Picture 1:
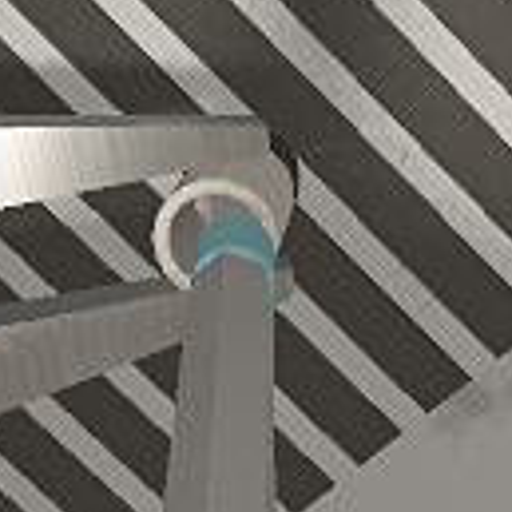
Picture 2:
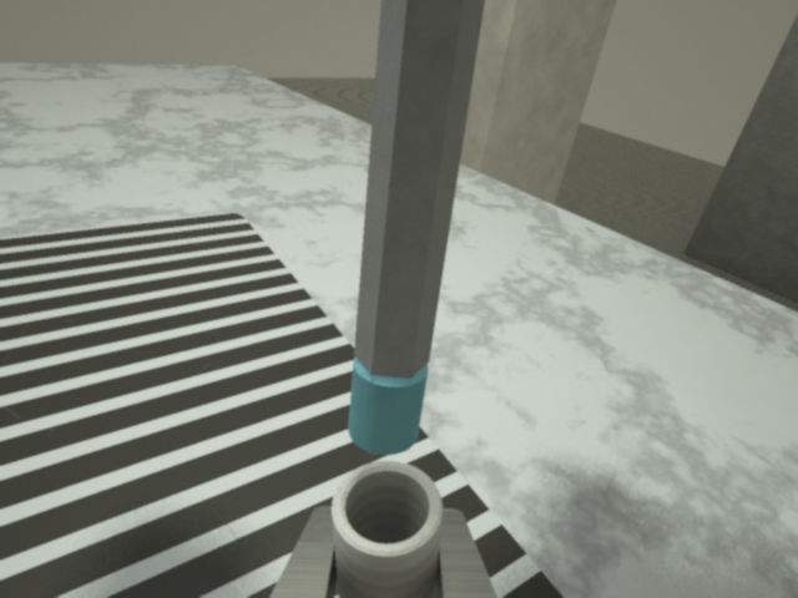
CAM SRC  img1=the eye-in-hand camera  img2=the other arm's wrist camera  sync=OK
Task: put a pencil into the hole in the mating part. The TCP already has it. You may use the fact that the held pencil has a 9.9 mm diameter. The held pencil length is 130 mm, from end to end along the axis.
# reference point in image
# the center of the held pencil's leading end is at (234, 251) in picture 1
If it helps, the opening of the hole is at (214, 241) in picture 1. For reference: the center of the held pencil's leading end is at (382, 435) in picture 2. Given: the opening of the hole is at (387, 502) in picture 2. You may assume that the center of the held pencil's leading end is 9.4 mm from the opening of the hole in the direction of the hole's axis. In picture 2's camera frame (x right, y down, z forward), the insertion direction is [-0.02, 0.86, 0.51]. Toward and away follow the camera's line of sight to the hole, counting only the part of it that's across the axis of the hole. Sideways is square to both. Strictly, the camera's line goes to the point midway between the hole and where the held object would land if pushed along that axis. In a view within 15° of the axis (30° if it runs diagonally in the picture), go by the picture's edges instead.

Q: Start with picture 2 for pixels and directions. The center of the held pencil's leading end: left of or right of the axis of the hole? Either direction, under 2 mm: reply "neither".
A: neither

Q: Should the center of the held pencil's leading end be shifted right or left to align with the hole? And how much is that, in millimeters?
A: Right, 0.7 mm

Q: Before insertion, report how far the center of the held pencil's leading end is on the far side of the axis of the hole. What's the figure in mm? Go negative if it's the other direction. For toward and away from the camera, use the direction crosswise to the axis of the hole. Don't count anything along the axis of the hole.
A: 4.0

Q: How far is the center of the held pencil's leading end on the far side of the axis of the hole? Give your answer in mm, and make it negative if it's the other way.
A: 4.0

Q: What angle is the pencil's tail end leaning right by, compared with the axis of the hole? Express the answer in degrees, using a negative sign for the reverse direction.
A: 5

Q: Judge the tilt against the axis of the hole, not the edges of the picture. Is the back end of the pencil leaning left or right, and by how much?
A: Right, 5°

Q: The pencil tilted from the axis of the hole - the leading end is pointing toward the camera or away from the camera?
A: Toward
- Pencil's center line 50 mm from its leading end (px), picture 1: (224, 434)
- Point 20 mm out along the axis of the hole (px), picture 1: (191, 287)
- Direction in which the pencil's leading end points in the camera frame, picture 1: [0.04, -0.36, 0.93]
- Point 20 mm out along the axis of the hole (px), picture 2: (387, 398)
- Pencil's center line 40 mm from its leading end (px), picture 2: (416, 148)
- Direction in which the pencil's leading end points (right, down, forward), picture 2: [-0.10, 0.90, 0.43]
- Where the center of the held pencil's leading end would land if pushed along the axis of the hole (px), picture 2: (382, 479)
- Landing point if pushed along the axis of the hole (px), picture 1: (243, 231)

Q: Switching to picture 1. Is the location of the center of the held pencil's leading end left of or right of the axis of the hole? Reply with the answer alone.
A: Right

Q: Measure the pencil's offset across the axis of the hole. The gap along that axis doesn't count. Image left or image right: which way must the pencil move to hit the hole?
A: Image left
